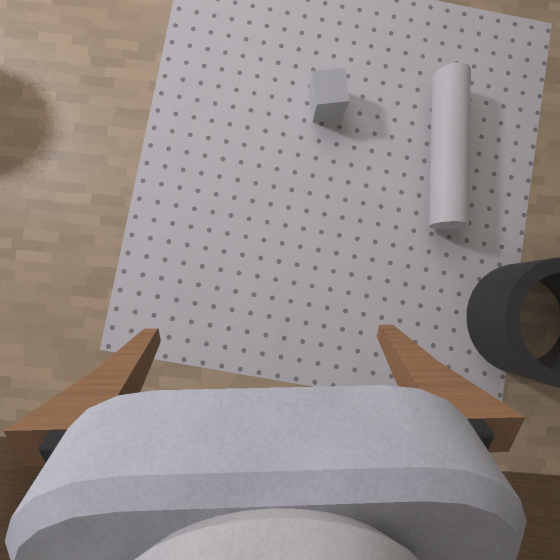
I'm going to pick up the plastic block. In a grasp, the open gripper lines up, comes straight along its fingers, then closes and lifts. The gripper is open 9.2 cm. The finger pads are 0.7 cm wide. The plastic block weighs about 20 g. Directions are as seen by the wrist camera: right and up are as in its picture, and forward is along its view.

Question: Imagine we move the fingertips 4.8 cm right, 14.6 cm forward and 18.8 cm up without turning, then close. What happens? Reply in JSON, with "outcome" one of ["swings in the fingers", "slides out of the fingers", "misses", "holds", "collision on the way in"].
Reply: {"outcome": "holds"}

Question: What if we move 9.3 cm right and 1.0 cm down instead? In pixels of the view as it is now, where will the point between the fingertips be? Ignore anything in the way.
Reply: [489, 355]

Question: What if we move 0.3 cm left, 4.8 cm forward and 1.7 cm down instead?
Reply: [267, 349]
